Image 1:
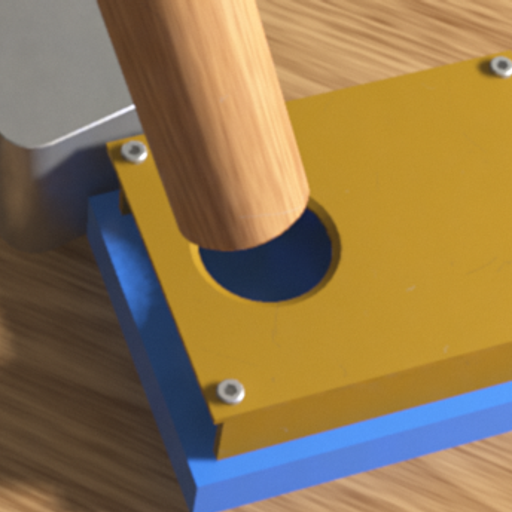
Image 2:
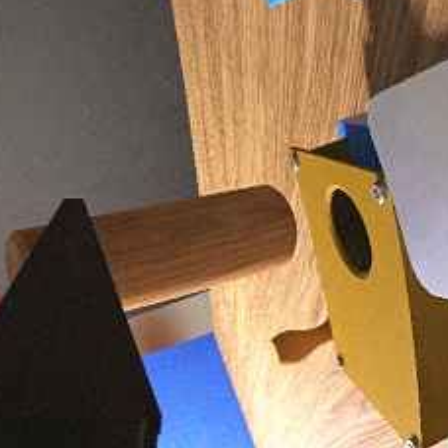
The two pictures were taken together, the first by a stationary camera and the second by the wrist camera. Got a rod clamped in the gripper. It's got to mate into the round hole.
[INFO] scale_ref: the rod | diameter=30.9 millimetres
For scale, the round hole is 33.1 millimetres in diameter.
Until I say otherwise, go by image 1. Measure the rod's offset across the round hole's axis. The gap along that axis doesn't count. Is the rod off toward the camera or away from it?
toward
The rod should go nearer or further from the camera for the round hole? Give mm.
Further, 11 mm.
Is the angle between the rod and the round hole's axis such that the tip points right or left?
Right
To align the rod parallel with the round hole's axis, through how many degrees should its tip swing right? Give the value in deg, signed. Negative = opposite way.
-21.7
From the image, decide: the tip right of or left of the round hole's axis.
Left
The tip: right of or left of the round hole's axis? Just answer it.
Left
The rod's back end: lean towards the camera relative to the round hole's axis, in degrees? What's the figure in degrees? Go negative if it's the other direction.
-13.5
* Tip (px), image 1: [244, 211]
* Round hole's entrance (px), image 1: [265, 243]
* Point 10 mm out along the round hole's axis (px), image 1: [269, 219]
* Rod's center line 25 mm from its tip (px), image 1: [215, 124]
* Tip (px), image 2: [272, 225]
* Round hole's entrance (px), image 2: [347, 232]
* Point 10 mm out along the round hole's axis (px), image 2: [324, 241]
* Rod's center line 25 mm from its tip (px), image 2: [217, 239]
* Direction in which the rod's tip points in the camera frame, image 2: [0.92, -0.16, 0.36]
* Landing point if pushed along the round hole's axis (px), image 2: [334, 202]
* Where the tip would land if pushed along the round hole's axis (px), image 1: [233, 274]
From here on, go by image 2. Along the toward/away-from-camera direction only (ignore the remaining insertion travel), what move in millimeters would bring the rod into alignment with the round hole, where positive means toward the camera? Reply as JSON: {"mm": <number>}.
{"mm": 2}
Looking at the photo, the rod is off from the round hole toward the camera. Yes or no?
No
